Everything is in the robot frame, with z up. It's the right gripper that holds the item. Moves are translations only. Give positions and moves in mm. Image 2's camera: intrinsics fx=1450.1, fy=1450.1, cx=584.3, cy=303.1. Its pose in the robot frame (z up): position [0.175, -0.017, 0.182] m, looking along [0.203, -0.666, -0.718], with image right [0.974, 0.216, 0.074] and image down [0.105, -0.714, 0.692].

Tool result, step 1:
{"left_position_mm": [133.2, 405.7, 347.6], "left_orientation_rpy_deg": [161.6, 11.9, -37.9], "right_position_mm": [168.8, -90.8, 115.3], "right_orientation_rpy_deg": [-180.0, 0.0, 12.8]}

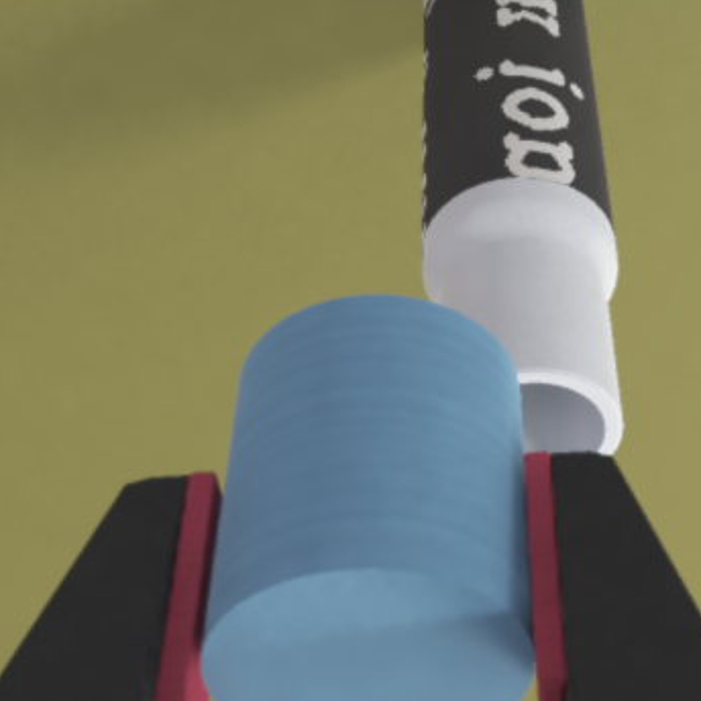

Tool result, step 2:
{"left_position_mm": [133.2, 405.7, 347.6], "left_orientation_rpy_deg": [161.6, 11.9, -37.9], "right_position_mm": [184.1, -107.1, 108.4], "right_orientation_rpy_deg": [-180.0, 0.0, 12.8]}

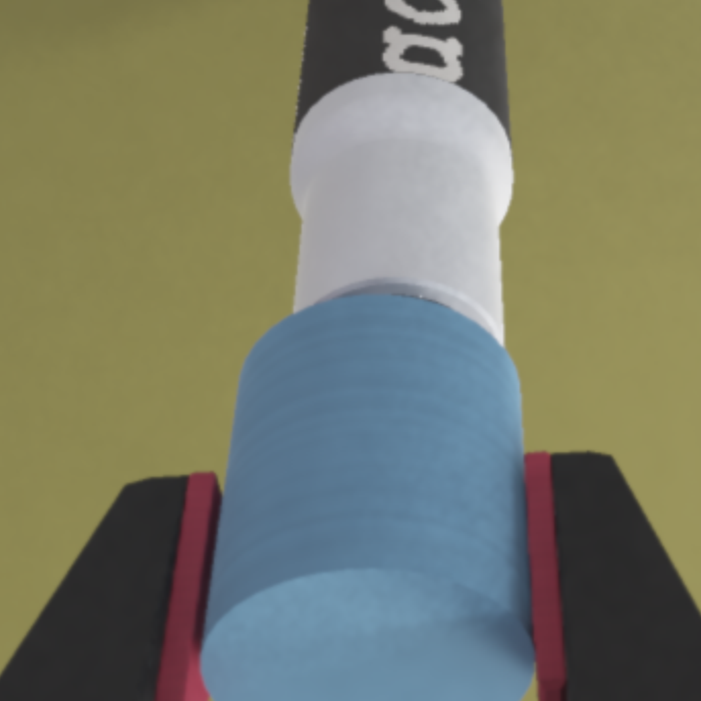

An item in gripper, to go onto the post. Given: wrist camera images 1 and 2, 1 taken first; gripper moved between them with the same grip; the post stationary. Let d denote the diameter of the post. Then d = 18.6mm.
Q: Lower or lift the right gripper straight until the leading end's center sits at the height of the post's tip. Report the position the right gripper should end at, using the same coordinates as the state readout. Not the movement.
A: [184.1, -107.1, 104.3]
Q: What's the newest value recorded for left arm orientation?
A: [161.6, 11.9, -37.9]
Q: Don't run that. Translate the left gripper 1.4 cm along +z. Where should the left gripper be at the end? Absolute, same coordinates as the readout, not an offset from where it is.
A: [133.2, 405.7, 361.6]
